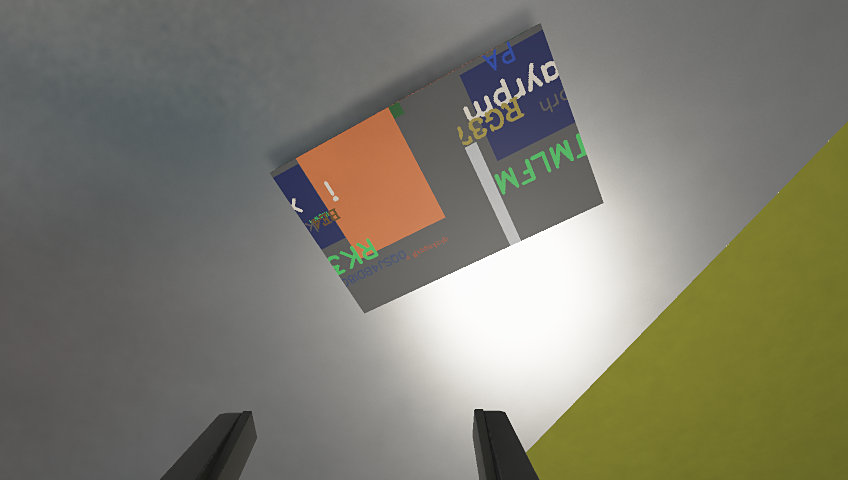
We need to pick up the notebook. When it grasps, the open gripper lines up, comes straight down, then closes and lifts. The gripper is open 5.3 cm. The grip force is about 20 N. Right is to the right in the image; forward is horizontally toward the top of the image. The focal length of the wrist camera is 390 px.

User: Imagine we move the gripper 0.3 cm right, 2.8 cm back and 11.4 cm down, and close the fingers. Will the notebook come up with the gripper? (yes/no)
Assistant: no

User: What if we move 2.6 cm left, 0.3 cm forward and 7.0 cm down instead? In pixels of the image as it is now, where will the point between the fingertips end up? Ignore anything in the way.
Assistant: (322, 278)

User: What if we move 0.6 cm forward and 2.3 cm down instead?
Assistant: (373, 342)

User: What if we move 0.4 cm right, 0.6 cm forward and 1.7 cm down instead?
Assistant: (385, 356)

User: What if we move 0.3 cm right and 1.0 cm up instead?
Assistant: (371, 457)

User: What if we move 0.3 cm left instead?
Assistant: (351, 422)
